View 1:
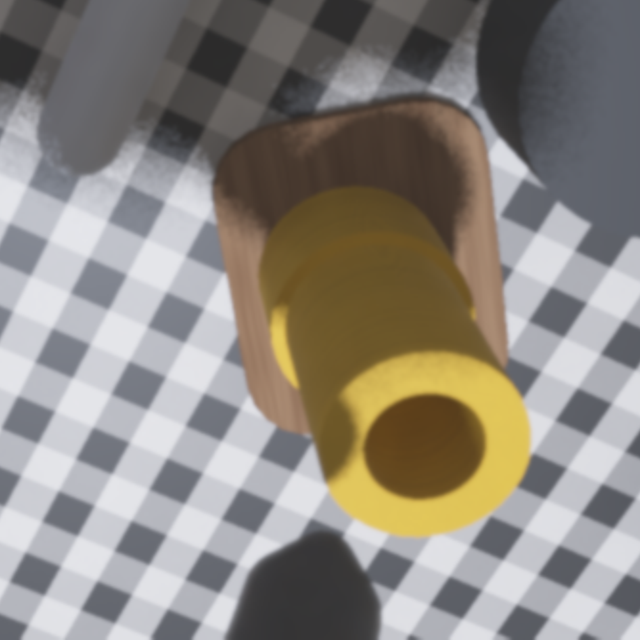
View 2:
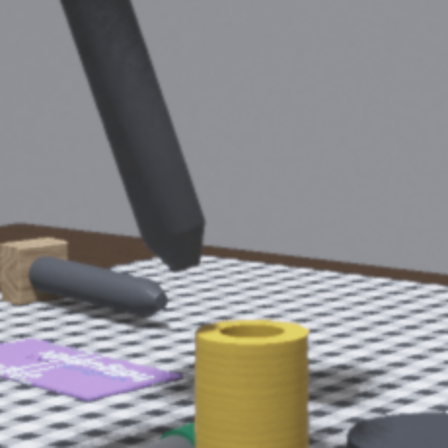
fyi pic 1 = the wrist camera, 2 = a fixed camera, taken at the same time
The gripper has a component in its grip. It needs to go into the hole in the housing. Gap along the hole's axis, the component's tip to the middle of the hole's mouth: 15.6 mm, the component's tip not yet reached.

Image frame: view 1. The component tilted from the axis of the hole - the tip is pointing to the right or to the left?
Right
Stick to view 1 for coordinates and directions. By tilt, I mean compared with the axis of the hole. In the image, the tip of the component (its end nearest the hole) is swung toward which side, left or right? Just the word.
right
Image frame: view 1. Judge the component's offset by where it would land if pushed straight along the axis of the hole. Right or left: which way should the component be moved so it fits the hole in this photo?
right
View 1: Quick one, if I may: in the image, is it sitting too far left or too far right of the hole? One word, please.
left
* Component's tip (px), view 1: x=326, y=554
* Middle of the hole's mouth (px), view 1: x=424, y=447
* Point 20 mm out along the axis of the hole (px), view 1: x=464, y=541
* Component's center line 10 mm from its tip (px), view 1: x=310, y=609
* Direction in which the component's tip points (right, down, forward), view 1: [0.32, -0.34, 0.88]
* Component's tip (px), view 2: x=186, y=268
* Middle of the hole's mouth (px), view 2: x=252, y=331
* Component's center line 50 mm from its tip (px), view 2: x=117, y=66
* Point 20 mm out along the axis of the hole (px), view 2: x=252, y=248
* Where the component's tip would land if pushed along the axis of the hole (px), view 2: x=187, y=333
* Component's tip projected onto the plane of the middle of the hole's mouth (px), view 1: x=307, y=480
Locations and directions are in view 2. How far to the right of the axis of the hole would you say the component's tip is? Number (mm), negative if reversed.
-15.4
